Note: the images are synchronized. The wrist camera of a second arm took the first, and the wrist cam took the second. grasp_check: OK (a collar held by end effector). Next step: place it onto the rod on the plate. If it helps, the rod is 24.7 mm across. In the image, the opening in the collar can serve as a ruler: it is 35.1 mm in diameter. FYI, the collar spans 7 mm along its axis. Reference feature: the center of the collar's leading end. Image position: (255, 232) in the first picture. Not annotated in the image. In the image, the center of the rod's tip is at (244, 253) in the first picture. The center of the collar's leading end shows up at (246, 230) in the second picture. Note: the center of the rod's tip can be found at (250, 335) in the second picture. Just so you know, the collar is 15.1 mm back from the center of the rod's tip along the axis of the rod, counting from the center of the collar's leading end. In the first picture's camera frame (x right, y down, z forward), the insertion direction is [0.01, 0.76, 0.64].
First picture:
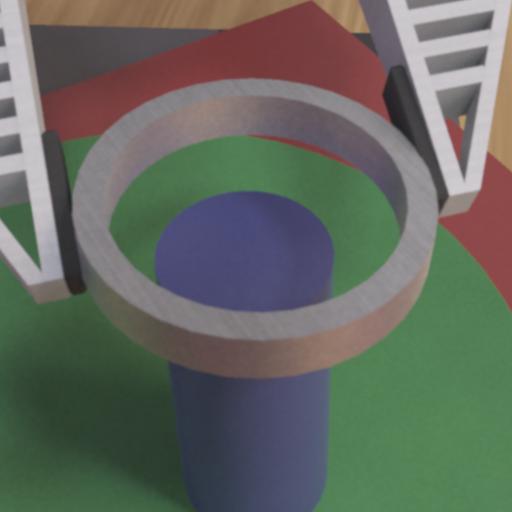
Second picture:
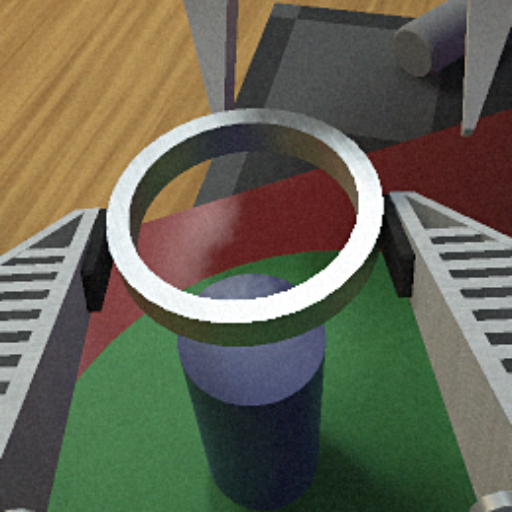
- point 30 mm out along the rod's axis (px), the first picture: (235, 81)
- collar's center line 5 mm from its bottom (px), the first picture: (256, 202)
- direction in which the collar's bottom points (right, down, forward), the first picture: [-0.05, 0.76, 0.65]
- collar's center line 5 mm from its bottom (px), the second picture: (242, 210)
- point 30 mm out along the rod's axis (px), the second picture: (240, 226)
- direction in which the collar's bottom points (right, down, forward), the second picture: [0.14, 0.63, 0.76]
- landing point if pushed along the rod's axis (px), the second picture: (250, 282)
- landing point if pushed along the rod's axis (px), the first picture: (258, 312)

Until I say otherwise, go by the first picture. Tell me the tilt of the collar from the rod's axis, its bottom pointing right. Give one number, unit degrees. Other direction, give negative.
-3

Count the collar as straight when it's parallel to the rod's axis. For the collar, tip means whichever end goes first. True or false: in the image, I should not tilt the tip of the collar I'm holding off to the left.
True

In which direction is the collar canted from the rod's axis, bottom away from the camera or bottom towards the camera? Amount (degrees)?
1° away

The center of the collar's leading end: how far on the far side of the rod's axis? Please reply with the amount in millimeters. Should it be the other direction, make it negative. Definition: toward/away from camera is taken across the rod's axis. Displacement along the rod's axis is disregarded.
-10.4

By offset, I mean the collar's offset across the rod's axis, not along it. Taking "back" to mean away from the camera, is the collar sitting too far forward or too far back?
too far forward

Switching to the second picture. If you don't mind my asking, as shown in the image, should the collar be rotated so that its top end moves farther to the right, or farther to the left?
Its top end should move 3° farther to the right.

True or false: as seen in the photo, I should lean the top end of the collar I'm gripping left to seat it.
False
